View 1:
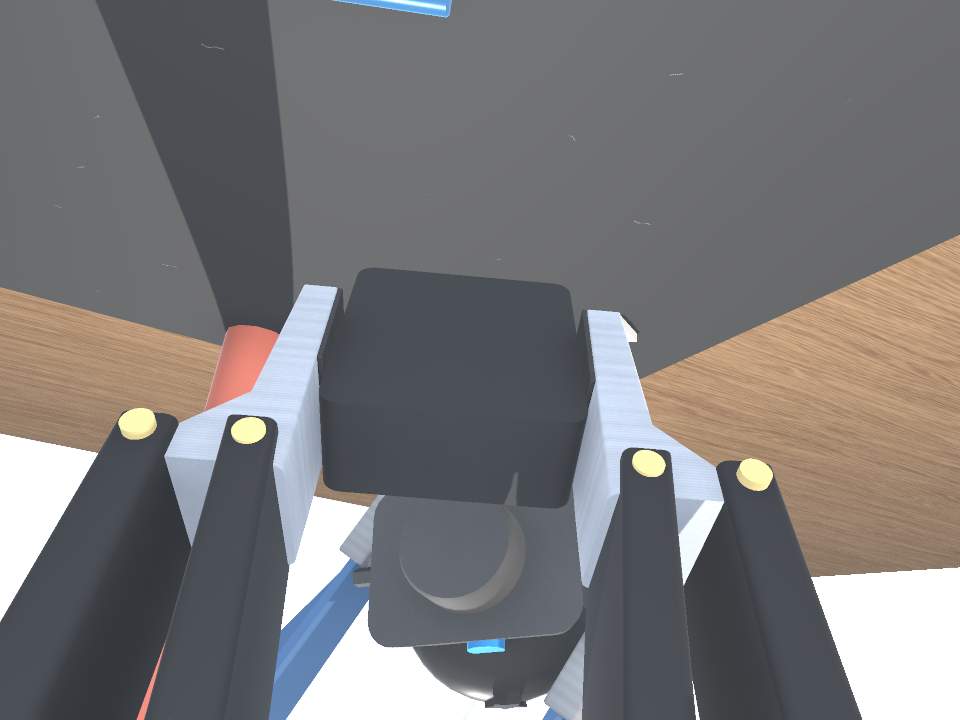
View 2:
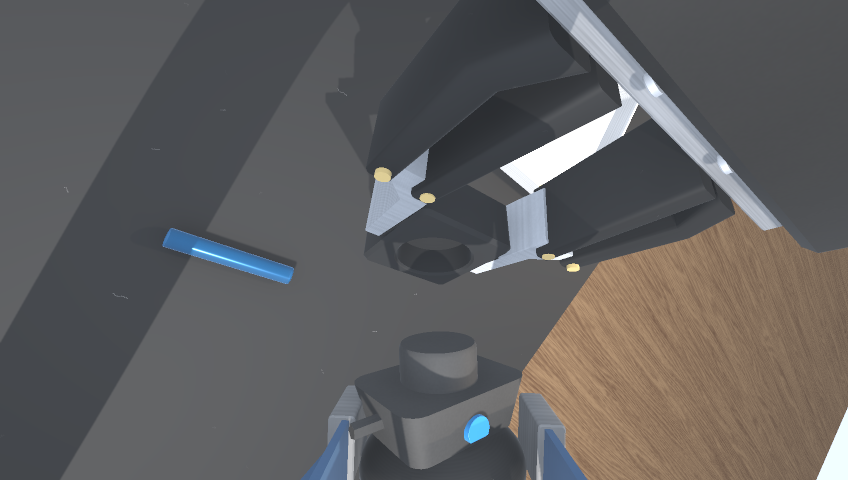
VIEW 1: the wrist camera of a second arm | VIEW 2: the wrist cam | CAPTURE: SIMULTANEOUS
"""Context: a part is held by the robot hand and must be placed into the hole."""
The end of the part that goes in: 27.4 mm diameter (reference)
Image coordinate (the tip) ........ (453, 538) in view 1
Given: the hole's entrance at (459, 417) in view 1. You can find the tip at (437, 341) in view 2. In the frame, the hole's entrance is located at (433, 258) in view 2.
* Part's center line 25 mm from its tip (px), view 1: (486, 569)
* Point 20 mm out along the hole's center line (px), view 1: (452, 489)
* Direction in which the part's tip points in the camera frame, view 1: [-0.30, -0.50, -0.81]
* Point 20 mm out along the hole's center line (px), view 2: (432, 305)
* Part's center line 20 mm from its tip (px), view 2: (439, 397)
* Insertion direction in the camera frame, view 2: [0.04, -0.85, 0.52]
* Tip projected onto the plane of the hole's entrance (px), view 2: (439, 257)
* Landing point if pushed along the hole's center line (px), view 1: (464, 423)

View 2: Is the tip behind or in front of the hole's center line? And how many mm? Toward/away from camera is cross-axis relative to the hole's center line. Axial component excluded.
1 mm in front

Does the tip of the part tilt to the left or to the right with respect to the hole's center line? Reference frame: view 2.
Left

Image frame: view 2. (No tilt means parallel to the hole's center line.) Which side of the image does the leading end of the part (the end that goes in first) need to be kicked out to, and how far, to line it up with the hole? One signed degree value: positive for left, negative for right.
-3°

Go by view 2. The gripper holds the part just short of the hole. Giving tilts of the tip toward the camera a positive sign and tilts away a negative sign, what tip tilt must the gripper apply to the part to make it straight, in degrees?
-32°

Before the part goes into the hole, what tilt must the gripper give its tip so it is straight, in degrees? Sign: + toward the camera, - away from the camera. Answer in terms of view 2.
-32°

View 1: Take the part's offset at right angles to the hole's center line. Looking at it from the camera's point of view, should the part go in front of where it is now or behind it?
behind
